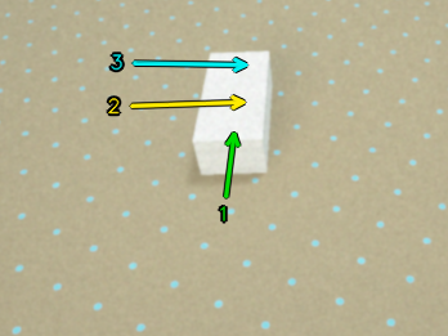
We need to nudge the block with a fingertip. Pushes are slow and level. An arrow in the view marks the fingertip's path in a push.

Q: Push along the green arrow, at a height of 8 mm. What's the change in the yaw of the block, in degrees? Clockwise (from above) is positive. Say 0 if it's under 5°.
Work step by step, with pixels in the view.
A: The push goes from (226, 196) to (234, 134).
In the view, it goes mostly up.
The center of mass is at (237, 109).
The push's line passes through the center of mass.
Pushing up, through the center of mass, slides it with almost no turn.
Answer: 0
